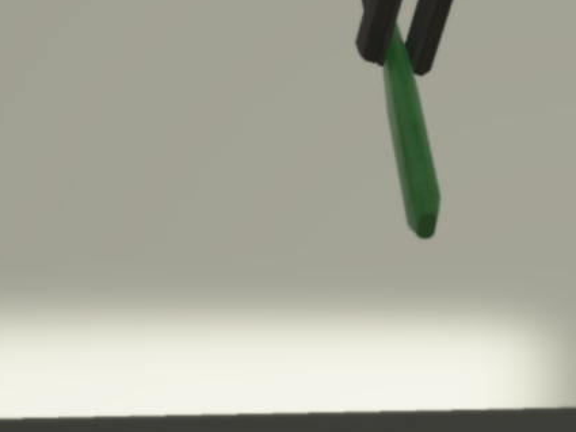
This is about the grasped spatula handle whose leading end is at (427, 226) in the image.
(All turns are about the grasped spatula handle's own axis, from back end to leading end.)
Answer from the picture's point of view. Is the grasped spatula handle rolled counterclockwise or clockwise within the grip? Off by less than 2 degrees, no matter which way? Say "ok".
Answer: Counterclockwise
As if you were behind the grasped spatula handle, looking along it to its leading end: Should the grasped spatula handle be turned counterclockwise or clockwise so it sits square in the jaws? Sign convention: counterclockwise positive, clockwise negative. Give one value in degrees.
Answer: 16
